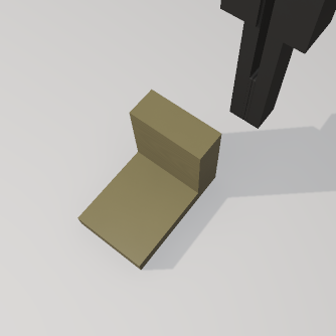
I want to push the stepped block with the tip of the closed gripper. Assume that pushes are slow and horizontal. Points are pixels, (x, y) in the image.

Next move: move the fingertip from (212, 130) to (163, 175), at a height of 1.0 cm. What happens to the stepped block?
It slides along with almost no turn.
